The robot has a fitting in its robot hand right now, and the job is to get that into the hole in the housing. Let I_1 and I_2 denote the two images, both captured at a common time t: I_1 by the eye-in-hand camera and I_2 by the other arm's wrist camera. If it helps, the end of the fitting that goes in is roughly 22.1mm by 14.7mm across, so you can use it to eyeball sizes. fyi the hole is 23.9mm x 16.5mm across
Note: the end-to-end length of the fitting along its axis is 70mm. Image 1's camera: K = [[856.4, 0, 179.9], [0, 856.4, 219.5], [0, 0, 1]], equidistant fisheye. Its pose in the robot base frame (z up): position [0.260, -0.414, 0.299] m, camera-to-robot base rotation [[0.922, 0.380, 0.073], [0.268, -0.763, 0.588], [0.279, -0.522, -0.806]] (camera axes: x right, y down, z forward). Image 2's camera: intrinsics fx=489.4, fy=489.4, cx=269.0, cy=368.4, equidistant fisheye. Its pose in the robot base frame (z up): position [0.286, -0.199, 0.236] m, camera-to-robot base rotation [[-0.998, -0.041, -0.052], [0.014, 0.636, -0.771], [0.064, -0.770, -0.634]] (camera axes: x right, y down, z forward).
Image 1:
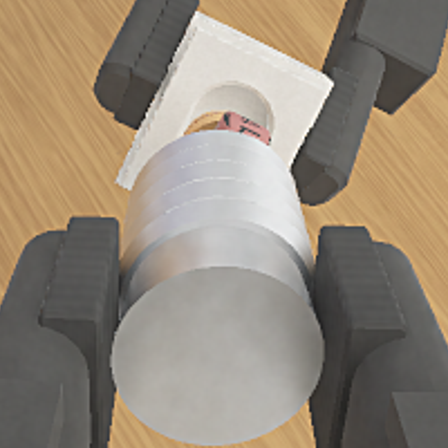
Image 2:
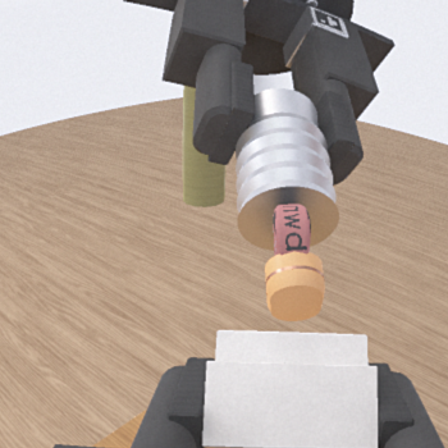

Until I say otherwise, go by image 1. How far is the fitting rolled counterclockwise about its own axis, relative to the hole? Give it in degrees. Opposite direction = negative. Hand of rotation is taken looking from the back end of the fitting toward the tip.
-2
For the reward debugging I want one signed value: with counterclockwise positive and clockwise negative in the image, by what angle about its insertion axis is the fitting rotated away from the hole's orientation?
-2°
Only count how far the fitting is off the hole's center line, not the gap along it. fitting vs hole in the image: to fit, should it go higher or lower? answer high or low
high
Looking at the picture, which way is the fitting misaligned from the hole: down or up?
Down
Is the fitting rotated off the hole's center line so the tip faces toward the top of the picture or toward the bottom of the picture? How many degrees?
8° up
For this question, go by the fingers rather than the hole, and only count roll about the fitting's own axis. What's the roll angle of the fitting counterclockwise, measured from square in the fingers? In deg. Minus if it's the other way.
-25
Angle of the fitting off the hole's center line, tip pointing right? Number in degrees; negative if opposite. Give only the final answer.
-1
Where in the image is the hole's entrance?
(222, 139)
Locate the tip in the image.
(210, 157)
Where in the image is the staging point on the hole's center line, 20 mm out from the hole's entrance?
(223, 160)
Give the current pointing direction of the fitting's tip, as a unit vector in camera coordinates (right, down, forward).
[0.02, -0.42, 0.91]
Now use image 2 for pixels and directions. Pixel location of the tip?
(296, 304)
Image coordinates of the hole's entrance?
(288, 355)
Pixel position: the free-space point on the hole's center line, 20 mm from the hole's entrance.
(289, 279)
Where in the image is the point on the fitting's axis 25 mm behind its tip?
(288, 225)
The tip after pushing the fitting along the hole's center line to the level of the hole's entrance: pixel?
(295, 357)
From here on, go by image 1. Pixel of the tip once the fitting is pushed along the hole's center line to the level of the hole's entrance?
(211, 143)
